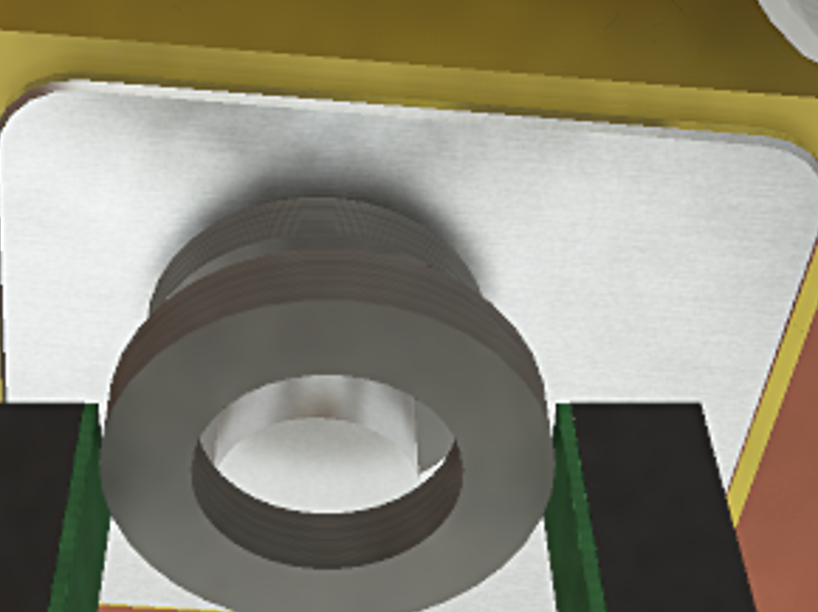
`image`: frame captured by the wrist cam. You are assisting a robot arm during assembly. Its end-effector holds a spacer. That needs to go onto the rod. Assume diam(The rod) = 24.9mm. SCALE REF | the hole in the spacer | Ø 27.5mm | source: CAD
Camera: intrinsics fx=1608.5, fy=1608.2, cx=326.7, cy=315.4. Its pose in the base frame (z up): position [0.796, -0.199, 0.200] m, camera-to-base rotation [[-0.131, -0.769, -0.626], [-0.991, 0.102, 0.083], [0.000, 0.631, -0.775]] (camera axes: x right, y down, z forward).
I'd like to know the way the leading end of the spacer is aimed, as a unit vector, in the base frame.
[0.00, 0.00, -1.00]
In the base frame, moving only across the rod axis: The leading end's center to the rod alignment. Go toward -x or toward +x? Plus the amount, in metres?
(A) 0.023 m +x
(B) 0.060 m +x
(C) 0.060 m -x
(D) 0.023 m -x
D
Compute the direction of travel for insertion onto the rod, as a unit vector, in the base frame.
[0.00, 0.00, -1.00]
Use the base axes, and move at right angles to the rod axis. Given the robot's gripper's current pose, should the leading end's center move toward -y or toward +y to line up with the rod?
+y
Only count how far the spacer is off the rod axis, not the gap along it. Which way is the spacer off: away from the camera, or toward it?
toward
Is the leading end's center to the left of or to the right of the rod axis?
right
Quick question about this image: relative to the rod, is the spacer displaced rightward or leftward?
It's displaced rightward.
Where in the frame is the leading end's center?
(327, 421)
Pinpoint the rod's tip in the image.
(316, 493)
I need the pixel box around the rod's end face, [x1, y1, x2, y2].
[213, 418, 419, 563]
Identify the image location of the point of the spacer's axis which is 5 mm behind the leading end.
(327, 455)
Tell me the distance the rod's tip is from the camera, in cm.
19.5 cm
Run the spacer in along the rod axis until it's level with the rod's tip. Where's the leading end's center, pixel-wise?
(327, 343)
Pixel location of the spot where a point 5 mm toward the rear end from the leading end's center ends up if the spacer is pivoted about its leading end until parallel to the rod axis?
(327, 455)
